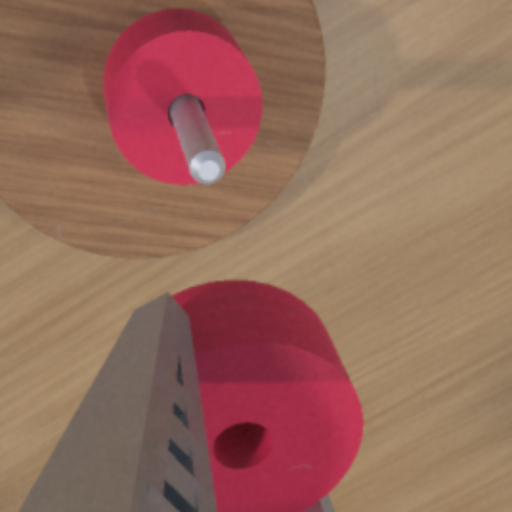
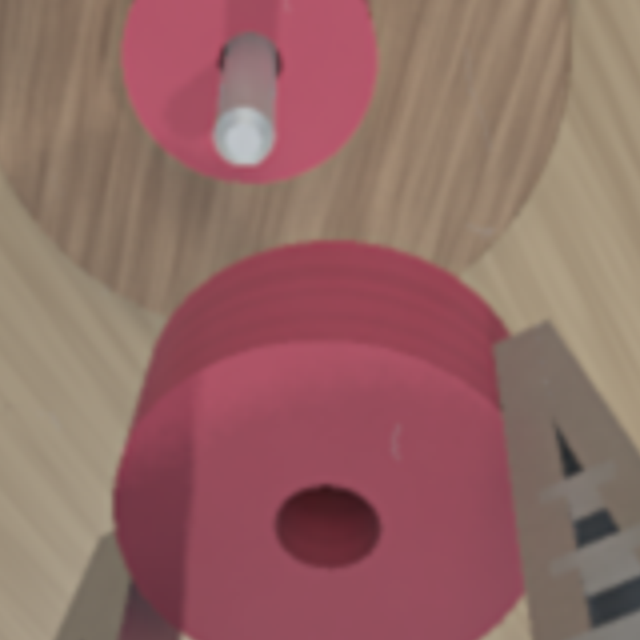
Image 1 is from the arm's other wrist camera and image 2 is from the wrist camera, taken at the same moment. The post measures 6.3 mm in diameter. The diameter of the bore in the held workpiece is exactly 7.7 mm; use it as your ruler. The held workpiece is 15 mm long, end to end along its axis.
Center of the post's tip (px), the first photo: [208, 170]
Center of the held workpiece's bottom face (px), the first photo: [224, 376]
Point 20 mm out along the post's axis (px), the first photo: [230, 227]
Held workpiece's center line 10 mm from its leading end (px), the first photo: [236, 421]
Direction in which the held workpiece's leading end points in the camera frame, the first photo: [-0.16, -0.60, 0.78]
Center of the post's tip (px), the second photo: [243, 141]
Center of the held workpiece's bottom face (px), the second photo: [336, 412]
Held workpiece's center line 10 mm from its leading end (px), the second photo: [330, 487]
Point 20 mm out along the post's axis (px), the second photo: [236, 218]
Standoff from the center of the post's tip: 4.53 cm
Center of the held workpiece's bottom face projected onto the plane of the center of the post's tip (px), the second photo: [325, 191]
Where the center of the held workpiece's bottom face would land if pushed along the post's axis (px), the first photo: [178, 218]
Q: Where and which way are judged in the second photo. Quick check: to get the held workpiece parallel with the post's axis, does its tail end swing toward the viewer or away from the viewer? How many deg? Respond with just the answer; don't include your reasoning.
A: 2.0° toward
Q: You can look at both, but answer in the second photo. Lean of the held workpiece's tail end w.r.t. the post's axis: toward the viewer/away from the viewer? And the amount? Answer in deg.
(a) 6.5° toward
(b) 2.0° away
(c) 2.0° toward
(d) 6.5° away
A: b
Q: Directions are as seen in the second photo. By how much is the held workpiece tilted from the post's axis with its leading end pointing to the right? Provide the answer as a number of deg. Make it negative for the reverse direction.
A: 3.9
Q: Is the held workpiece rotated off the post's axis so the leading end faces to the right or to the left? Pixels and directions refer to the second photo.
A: Right
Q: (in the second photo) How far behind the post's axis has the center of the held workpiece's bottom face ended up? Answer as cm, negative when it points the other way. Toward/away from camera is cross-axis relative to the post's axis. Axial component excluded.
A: 0.55
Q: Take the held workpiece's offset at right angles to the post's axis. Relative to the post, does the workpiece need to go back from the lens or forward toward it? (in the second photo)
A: Forward toward the lens, 5.5 mm.
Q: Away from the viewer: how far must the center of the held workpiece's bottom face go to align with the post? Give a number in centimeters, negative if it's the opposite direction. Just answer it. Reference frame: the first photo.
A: -0.69
